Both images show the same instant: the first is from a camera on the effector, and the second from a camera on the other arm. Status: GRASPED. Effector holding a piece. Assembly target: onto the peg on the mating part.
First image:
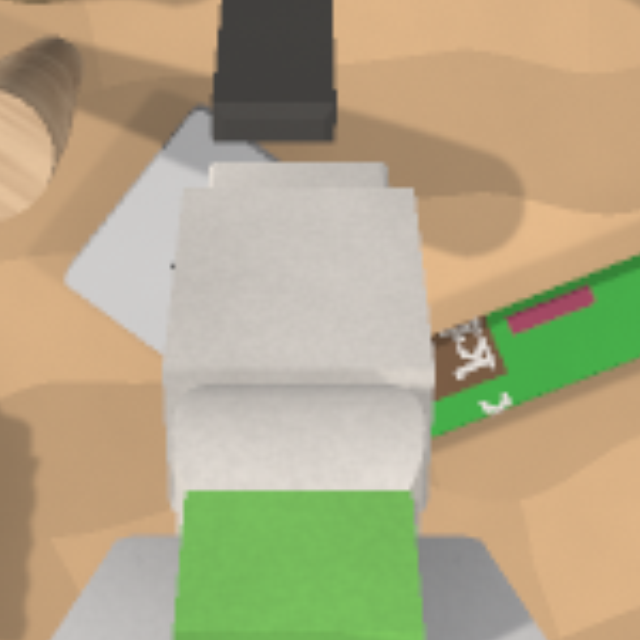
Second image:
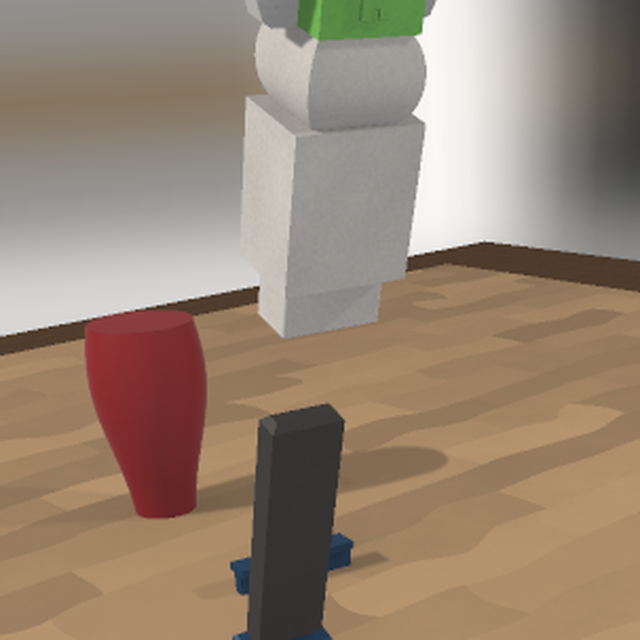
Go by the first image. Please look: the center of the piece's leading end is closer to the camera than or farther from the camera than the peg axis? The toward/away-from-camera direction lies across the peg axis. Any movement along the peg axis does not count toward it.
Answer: Closer

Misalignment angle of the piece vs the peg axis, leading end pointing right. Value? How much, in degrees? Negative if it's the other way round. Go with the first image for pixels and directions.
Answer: 0

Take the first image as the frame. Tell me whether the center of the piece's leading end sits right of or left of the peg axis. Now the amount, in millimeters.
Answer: 3.1 mm right
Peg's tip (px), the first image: (273, 129)
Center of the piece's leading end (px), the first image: (298, 198)
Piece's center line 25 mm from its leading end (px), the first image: (298, 343)
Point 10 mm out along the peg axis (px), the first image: (272, 174)
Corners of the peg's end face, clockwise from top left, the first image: (223, 119), (324, 120), (324, 140), (223, 139)
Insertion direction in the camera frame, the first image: [0.00, -0.47, 0.88]
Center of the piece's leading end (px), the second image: (317, 317)
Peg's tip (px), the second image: (302, 413)
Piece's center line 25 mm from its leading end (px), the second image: (329, 188)
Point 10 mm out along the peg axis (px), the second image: (306, 368)
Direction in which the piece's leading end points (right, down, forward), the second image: [-0.13, 0.73, 0.67]
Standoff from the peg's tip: 18.7 mm
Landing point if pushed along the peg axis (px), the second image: (310, 402)
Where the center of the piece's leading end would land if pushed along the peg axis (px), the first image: (298, 111)
